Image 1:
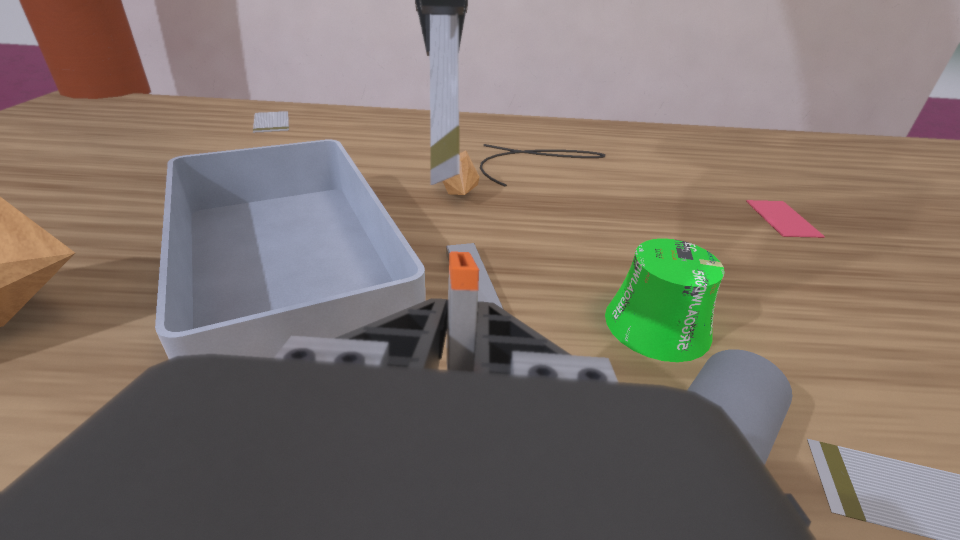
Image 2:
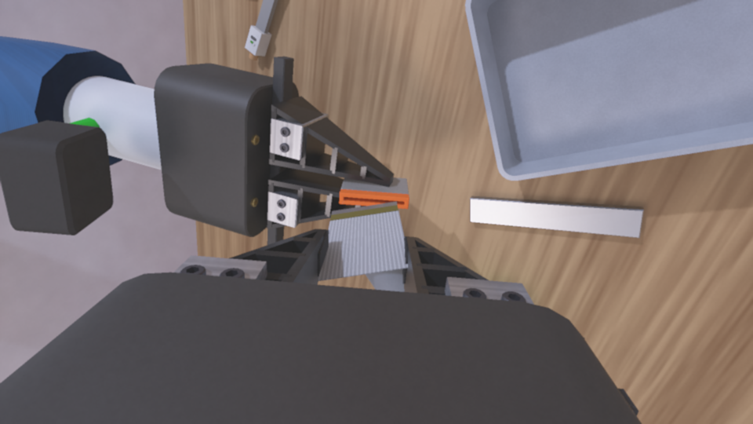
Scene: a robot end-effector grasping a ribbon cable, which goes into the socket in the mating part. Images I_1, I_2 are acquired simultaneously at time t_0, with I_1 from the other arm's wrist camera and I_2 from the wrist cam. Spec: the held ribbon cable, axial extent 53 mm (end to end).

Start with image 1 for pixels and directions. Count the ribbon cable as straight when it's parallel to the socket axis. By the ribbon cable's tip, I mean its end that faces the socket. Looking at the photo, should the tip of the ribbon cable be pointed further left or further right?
It should be pointed further left.
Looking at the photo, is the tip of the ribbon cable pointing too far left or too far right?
It's pointing too far right.
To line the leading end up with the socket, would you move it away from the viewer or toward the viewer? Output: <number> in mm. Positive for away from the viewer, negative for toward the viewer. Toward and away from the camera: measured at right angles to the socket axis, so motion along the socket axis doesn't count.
4
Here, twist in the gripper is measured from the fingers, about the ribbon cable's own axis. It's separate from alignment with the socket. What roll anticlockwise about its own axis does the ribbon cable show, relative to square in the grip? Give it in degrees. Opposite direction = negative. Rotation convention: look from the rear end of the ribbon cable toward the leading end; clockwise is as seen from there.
13
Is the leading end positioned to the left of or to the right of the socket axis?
Left
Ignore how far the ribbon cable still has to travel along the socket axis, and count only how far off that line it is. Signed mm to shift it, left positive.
-6 mm
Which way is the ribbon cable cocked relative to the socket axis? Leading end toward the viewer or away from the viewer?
Toward
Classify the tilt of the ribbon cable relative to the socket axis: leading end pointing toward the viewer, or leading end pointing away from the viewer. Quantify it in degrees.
3 degrees toward
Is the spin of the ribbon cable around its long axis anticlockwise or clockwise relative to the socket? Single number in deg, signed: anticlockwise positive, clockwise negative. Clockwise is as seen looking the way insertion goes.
13
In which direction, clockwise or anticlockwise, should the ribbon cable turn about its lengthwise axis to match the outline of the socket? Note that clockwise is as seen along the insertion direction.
Clockwise
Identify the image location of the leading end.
[443, 180]
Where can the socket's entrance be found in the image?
[462, 258]
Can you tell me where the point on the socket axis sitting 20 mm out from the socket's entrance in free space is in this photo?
[466, 178]
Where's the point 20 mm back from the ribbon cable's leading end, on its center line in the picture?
[442, 94]
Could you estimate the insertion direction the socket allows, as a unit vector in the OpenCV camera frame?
[-0.05, 0.99, 0.14]
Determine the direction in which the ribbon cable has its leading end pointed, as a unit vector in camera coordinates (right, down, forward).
[0.00, 1.00, 0.09]
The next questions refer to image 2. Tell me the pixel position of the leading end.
[364, 206]
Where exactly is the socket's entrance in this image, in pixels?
[374, 201]
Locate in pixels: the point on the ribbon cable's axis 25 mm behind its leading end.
[364, 232]
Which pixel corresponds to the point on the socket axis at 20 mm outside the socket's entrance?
[372, 219]
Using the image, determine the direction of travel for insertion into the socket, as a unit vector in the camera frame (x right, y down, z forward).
[0.01, -0.43, 0.90]
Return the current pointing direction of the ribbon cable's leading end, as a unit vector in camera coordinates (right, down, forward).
[-0.04, -0.39, 0.92]
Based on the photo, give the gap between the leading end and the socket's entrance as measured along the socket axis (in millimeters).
19
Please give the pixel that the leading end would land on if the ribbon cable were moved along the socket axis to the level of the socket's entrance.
[366, 189]
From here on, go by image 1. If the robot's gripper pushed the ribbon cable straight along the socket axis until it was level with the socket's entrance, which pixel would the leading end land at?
[440, 259]
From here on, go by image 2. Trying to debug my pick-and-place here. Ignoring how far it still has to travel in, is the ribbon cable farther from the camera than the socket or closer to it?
Closer
